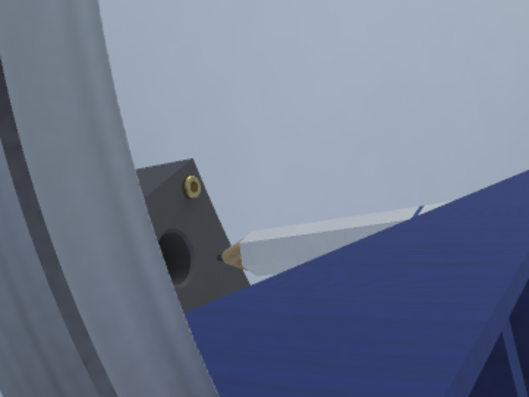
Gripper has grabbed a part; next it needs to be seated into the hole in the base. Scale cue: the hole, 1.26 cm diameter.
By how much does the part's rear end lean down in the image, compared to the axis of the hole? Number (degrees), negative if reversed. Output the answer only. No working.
-1.0

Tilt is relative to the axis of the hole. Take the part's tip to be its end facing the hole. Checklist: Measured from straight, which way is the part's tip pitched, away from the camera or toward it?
The tip is pitched 2.2° away from the camera.

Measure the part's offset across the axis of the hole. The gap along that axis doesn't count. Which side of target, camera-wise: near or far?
Far.

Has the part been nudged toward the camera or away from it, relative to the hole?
Away from it

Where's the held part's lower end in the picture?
x=217, y=258

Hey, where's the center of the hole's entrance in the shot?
x=175, y=258

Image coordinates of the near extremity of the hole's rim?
x=157, y=259

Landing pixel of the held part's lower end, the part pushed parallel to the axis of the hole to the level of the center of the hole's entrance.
x=196, y=259

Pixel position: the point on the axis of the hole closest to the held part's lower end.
x=197, y=256

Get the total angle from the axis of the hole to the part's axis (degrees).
2.4°
